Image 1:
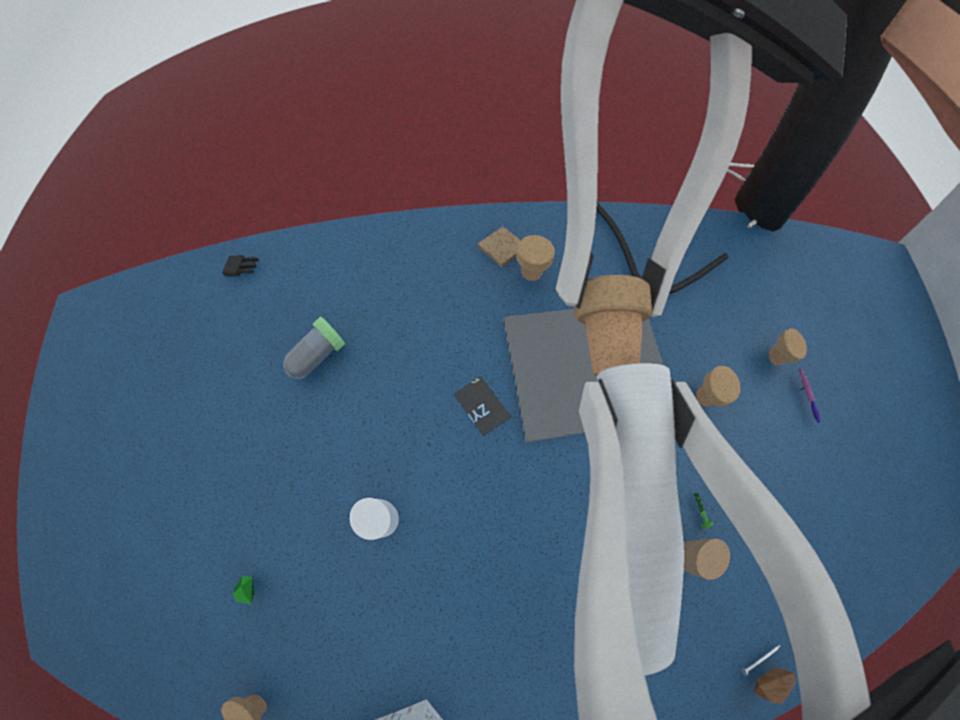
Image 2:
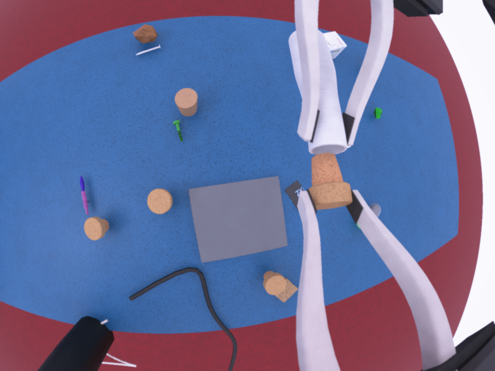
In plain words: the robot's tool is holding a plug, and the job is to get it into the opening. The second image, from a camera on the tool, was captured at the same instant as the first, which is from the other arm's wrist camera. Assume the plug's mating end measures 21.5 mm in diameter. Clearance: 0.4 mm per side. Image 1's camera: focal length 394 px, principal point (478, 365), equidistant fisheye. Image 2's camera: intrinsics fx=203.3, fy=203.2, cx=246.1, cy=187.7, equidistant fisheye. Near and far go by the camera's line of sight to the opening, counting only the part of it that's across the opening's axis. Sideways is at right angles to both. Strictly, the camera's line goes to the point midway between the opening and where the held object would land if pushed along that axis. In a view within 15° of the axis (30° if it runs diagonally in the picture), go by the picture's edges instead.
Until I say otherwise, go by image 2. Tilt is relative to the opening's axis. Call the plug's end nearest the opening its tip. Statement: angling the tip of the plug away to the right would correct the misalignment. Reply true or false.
true

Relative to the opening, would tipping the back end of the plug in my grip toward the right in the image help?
No

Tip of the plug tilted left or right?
Left

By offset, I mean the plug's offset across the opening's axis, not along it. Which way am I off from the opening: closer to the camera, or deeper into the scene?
Deeper into the scene.

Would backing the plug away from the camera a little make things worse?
Yes

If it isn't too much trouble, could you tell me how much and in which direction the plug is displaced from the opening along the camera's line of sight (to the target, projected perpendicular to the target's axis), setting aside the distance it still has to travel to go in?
10.5 mm away from the camera

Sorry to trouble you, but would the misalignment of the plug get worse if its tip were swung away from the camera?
Yes

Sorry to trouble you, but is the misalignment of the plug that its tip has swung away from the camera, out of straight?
Yes

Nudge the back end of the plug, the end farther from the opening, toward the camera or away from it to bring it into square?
Away from it

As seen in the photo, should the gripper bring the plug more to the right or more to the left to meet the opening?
It should bring it more to the right.
